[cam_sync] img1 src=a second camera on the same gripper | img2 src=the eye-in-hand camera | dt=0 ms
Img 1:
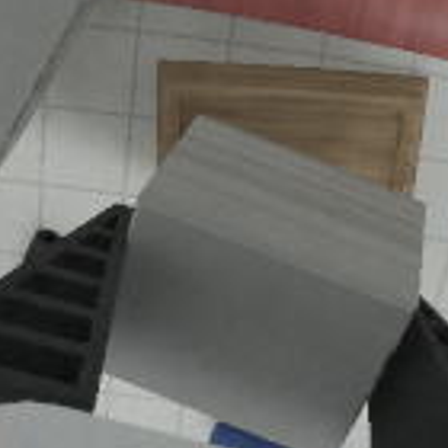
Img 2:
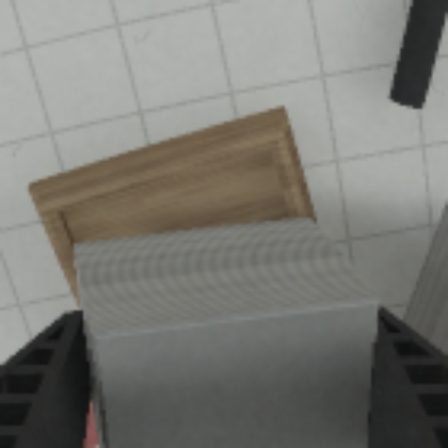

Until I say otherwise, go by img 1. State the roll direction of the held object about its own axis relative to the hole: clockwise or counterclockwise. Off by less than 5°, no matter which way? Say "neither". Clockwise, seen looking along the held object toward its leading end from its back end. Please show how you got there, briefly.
Across its leading end, its midline runs from [179, 193] to [386, 275]
Matched to the hole, that would run from [175, 218] to [393, 251]
So it's rolled about 15° clockwise
=> clockwise
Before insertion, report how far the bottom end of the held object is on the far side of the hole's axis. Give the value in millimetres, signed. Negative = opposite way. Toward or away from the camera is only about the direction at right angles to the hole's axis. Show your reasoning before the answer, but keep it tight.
Img 1: leading end at [282, 234], hole at [286, 188]
Img 2: leading end at [197, 312], hole at [189, 259]
Let g be the gap along the axis, d the offset away from img 1's camera, and s the offset to the right in img 1
s ≈ -1.1 mm
In img 1 it looks 9.2 mm out along the axis: 0.42 g + 0.91 d + 0.01 s = 9.2
In img 2 it looks 10.7 mm out along the axis: 0.45 g - 0.83 d + 0.33 s = 10.7
Solving: g = 23.4 mm, d = -0.7 mm
=> -0.7
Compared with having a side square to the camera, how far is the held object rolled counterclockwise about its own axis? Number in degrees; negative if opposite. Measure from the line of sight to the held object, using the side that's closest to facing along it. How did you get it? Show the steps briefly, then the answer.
Across its leading end, its midline runs from [179, 193] to [386, 275]
Square to the camera, that would run from [178, 194] to [386, 274]
So it's rolled about 1° clockwise
=> -1
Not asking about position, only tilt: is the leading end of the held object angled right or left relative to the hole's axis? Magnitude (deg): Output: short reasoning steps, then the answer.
Leading end at [282, 234]
30 mm back along its center line: [252, 314]
If it were straight, that would be at [284, 317]
The difference has a component of 32.5 px left
At about 5.84 px/mm, that's 32.5 / 5.84 = 5.6 mm
Its back end leans asin(5.6 / 30) = 11° that way, so its leading end points right
=> 11° right
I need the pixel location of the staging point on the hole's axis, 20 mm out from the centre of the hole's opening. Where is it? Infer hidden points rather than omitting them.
[288, 229]
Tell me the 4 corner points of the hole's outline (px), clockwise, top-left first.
[179, 100], [405, 114], [383, 270], [177, 257]
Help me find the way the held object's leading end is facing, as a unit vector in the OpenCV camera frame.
[0.26, -0.53, 0.81]
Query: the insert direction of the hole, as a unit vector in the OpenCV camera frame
[0.08, -0.54, 0.84]
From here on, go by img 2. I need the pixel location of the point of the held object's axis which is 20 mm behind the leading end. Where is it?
[218, 360]
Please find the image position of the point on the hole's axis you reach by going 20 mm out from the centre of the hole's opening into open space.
[190, 303]
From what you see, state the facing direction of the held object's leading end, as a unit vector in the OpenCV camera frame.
[-0.16, -0.49, 0.86]
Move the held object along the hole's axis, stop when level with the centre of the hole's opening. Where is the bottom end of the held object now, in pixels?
[195, 260]
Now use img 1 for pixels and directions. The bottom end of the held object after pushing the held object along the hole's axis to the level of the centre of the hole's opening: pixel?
[281, 185]
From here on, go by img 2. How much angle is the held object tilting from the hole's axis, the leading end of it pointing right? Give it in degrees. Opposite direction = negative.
-10
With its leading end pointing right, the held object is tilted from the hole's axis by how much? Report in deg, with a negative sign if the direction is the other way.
-10
